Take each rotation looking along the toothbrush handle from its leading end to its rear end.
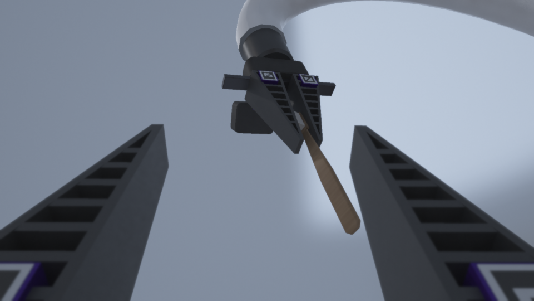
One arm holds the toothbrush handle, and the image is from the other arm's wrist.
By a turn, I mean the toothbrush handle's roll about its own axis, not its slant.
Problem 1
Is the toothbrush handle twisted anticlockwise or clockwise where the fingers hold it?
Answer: Clockwise

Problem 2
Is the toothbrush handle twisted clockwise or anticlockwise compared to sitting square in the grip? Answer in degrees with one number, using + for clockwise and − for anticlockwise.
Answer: 21
